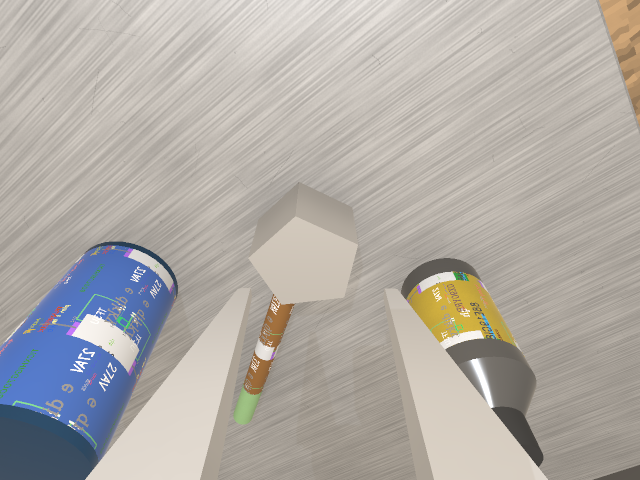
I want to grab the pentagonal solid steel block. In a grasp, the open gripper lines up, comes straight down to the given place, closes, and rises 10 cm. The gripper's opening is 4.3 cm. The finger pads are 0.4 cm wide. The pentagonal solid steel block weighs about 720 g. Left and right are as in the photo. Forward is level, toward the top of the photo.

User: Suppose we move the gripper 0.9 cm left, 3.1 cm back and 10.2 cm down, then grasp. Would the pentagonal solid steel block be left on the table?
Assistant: Yes

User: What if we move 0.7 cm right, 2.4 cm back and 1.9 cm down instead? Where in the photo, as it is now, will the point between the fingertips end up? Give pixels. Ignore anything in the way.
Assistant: [334, 308]

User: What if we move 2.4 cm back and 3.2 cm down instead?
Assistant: [318, 287]

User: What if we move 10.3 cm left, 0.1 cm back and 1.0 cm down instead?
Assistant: [21, 276]

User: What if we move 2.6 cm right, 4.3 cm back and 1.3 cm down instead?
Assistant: [381, 353]
